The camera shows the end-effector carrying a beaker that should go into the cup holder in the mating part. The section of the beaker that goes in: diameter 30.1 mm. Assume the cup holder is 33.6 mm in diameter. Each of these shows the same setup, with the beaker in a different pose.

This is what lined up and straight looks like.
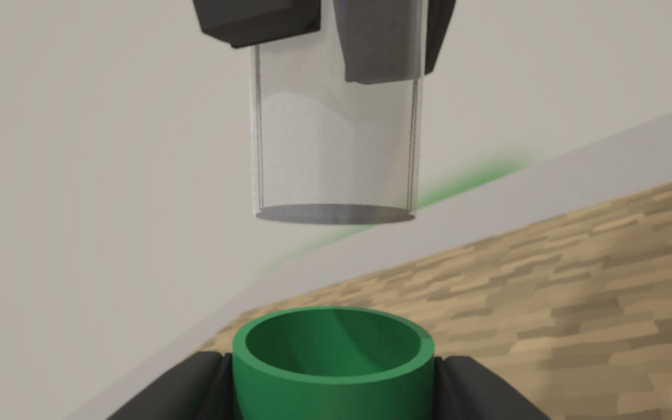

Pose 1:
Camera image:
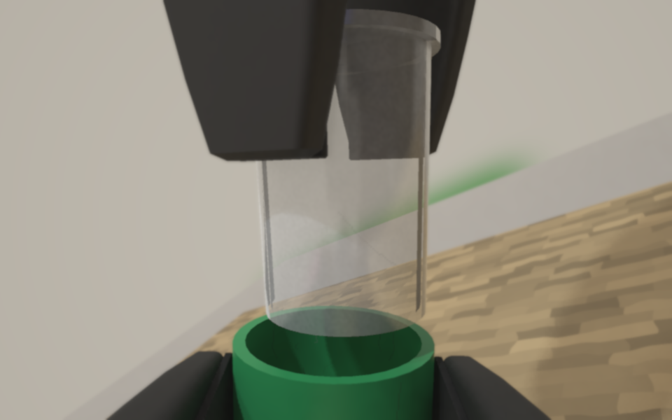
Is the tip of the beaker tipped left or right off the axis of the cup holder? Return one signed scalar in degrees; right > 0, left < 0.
2
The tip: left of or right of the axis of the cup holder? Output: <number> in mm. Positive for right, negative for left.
2
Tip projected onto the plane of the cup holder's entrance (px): (344, 337)

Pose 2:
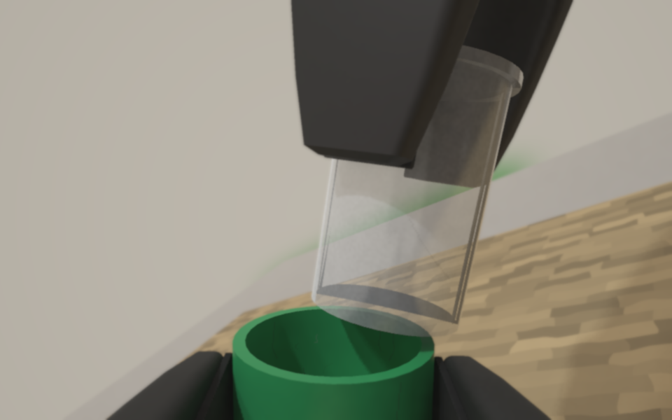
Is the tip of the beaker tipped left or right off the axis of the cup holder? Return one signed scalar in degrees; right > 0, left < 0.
-9
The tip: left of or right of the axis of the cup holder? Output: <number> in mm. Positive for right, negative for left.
10
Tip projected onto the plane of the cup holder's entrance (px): (383, 326)

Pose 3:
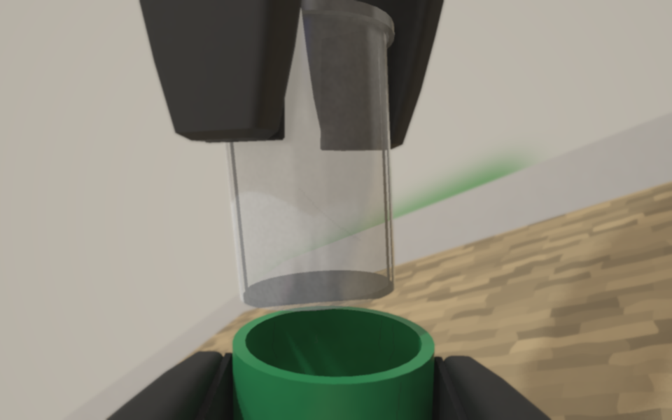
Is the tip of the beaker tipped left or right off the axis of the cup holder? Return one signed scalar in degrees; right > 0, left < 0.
5
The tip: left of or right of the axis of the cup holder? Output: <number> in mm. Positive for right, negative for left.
-3
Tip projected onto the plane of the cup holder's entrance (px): (317, 332)

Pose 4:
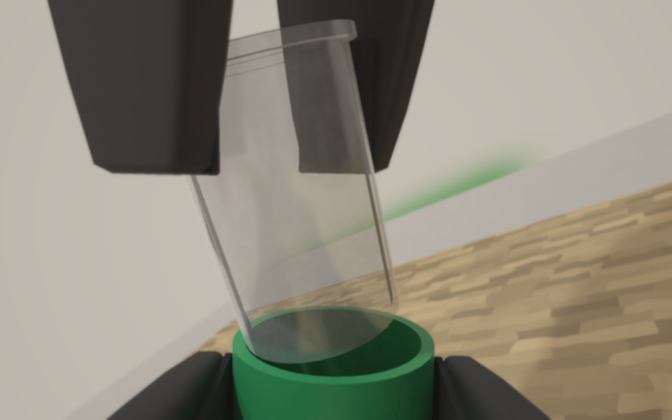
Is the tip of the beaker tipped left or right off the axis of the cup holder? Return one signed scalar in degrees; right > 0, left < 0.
14
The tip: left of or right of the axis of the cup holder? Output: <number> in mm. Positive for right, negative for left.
-2
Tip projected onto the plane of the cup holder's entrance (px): (321, 337)

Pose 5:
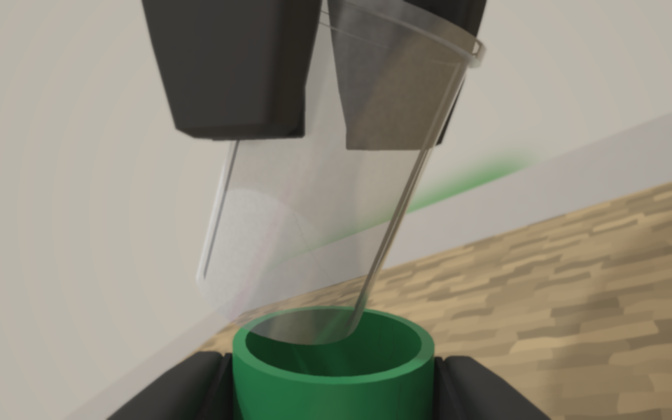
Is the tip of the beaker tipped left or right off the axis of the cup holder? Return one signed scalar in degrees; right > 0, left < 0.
-17
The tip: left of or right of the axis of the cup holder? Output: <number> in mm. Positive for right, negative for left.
-10
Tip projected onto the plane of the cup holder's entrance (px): (280, 344)
